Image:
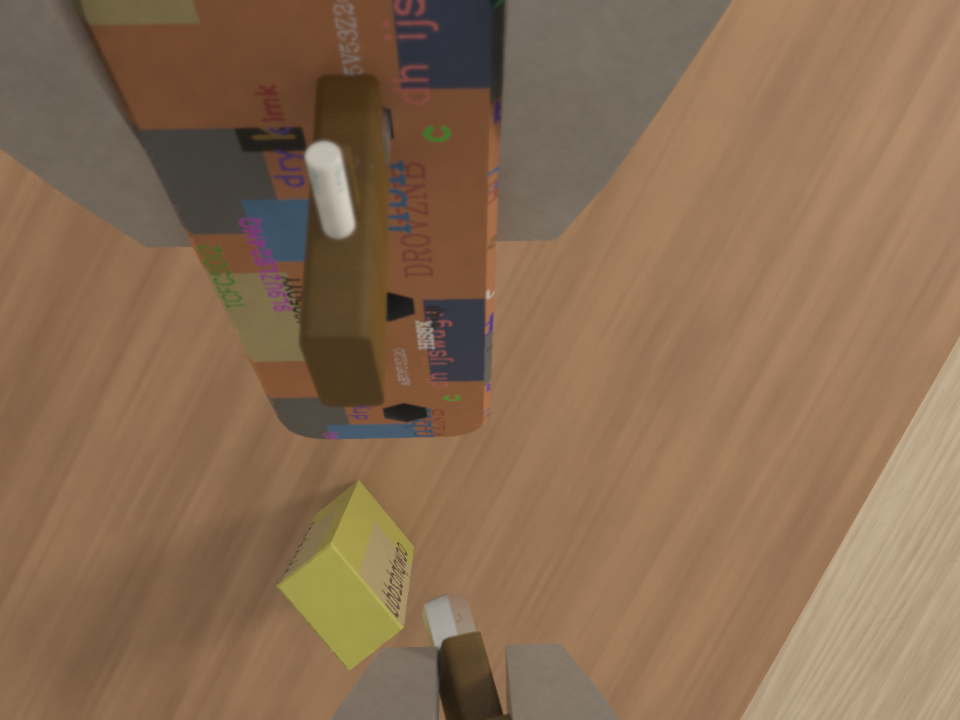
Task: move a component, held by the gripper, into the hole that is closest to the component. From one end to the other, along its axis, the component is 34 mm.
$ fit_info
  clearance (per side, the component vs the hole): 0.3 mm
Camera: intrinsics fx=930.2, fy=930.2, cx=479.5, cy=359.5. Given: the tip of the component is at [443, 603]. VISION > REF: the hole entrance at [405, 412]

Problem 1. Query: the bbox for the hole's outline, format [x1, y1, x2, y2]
[382, 403, 427, 421]

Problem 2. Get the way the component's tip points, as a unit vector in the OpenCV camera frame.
[-0.26, -0.78, 0.56]

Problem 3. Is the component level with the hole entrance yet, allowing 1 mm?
No

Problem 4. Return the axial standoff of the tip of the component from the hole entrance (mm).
31.0

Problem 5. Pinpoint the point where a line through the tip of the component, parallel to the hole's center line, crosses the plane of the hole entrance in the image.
[442, 412]

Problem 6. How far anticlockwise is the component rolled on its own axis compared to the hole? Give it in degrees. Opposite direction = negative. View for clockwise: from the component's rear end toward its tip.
-10

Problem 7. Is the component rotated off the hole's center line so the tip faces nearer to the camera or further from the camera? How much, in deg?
10° further

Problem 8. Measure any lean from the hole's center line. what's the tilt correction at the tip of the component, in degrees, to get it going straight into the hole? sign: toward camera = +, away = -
+10°

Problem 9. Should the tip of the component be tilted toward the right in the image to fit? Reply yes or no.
yes
